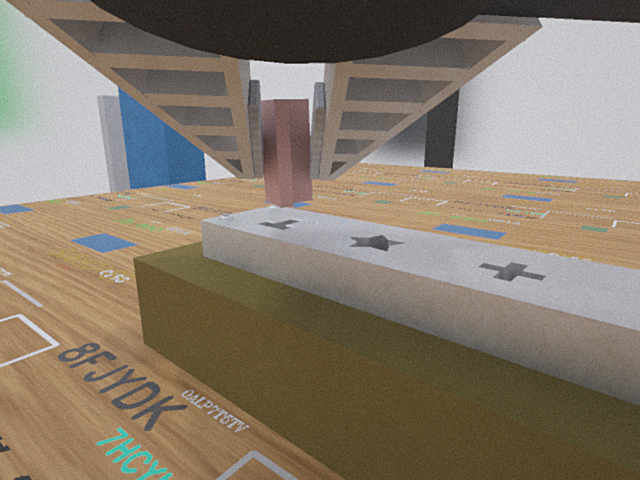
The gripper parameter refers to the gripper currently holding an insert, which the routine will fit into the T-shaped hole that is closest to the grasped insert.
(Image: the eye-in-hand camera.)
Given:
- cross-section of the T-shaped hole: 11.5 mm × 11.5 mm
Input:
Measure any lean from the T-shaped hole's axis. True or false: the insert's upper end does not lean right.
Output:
true
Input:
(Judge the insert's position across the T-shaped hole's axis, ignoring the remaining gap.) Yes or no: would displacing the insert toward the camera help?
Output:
No
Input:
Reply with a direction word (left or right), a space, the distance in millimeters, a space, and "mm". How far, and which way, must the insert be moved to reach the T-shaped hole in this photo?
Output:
left 2.5 mm
